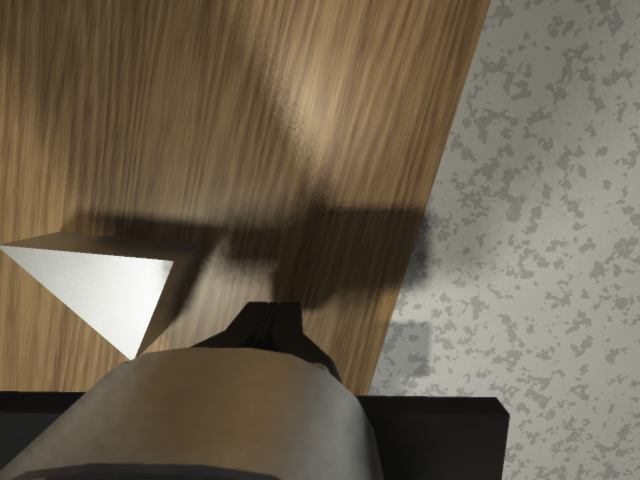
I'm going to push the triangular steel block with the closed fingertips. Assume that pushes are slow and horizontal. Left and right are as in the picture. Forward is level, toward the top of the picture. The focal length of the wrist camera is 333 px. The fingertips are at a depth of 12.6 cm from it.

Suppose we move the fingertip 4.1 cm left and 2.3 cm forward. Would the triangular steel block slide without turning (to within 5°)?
No

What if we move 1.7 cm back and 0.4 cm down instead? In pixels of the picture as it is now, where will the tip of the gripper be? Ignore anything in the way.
[276, 357]

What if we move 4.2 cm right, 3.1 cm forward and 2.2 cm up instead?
[404, 255]

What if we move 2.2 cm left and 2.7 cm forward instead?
[212, 251]

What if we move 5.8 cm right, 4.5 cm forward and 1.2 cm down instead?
[424, 200]
